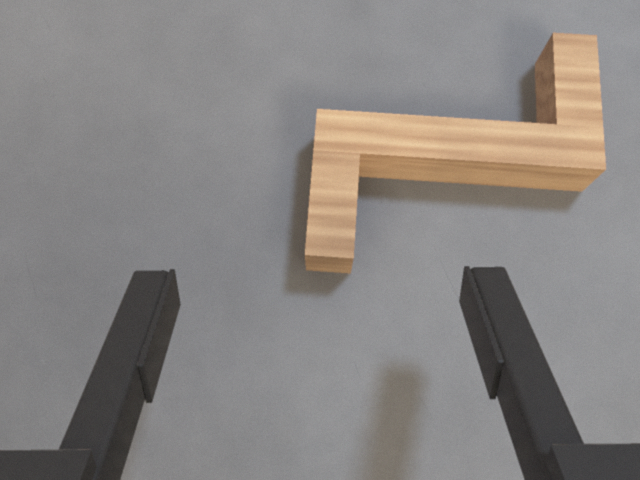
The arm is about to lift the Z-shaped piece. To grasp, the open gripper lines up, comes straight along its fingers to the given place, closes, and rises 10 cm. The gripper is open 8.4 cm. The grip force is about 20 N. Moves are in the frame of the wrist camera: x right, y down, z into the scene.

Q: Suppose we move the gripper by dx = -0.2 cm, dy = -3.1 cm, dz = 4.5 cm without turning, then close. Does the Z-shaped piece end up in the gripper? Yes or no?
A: Yes
